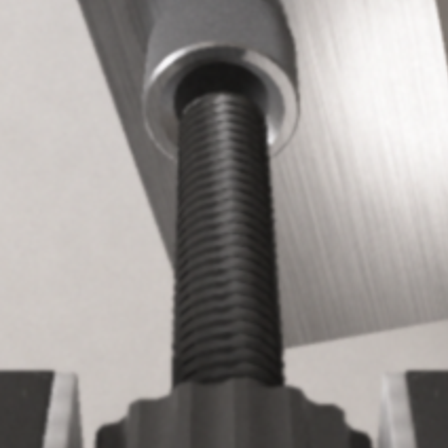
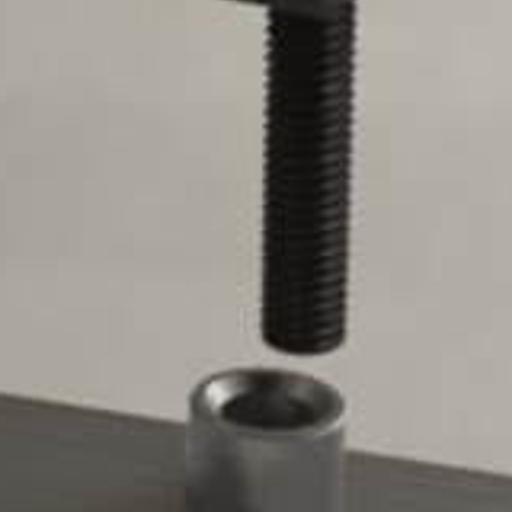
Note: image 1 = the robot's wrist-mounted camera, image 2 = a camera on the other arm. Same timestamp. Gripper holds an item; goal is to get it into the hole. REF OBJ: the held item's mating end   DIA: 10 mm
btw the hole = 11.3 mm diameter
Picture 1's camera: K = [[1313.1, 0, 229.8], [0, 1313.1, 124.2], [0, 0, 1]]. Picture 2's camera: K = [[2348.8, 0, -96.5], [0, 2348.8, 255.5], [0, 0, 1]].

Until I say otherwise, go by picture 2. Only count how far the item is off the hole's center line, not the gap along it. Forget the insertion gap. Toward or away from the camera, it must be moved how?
Away from the camera
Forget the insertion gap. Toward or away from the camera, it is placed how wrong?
Too much toward the camera
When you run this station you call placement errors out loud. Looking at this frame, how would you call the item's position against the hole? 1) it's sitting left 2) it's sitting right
2
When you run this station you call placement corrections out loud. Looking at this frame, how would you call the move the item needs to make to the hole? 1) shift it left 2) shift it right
1
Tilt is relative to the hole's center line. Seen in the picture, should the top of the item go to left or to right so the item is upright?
right
